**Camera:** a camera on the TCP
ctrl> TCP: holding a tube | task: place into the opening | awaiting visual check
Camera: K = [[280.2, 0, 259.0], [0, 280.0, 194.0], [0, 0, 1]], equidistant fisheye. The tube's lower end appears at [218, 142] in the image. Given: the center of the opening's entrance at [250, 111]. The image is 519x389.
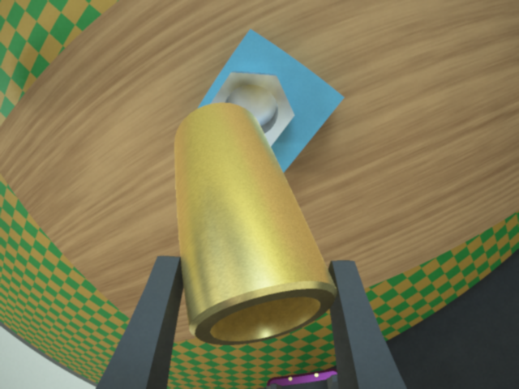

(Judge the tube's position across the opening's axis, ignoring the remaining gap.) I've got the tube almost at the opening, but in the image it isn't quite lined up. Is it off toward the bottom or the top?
top
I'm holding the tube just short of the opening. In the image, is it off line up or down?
up
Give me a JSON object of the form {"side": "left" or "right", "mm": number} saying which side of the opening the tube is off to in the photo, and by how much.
{"side": "left", "mm": 10.1}
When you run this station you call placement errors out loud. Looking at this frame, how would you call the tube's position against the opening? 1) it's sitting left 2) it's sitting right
1
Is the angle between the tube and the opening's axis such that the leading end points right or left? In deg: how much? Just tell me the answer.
left, 15°
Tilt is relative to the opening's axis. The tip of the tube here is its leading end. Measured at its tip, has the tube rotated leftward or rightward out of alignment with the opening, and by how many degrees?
Leftward, 15°
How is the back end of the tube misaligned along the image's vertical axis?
Tilted down
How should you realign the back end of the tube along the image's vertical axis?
Tilt it up
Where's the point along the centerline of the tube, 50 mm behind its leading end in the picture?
[245, 244]
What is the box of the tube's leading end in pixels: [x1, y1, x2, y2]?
[174, 102, 261, 176]
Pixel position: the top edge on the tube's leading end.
[218, 102]
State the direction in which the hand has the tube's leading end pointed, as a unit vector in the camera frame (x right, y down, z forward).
[-0.25, -0.69, 0.68]
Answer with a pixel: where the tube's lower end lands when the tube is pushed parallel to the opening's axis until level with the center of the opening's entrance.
[235, 104]
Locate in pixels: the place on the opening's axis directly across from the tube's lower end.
[244, 152]
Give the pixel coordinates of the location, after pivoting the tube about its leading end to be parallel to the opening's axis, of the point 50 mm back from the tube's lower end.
[191, 211]
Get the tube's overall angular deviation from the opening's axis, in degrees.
21°
